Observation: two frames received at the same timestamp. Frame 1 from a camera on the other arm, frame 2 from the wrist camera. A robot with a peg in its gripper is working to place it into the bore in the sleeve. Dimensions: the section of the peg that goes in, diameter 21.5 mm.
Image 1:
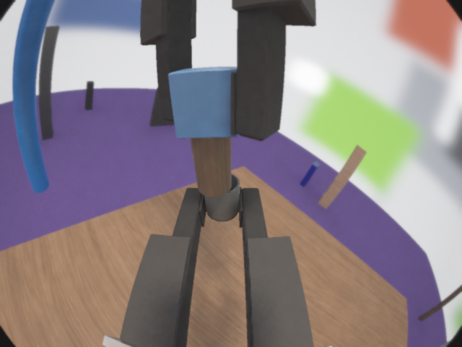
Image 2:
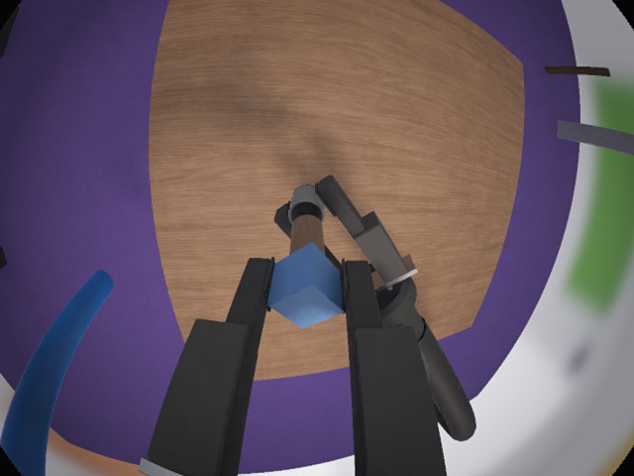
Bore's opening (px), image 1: (221, 182)
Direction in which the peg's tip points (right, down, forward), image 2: [-0.03, -0.61, 0.79]
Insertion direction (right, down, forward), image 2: [0.00, -0.58, 0.82]
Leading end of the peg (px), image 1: (214, 184)
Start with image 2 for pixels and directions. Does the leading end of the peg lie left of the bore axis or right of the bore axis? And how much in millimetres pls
1.2 mm right
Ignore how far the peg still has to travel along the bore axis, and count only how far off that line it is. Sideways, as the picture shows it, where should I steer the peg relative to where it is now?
Further left
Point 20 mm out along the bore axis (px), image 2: (305, 232)
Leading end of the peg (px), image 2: (307, 227)
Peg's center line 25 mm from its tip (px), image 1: (211, 150)
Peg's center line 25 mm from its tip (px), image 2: (307, 251)
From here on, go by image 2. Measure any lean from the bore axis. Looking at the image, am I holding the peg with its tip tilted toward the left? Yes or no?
Yes
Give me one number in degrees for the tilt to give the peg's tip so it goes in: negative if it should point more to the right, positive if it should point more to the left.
-2°
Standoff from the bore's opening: 2.9 mm
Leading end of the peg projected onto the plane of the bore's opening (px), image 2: (307, 225)
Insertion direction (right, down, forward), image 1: [0.00, 0.82, 0.57]
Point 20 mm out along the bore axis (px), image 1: (220, 155)
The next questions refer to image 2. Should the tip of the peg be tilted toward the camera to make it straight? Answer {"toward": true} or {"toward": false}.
{"toward": false}
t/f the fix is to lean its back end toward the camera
true
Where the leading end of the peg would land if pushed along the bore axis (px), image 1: (214, 188)
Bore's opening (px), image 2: (306, 215)
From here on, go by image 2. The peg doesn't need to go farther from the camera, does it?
No, it doesn't.
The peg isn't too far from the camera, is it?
Yes, it is.
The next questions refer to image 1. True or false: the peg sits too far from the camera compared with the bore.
False
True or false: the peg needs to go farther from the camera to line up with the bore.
True
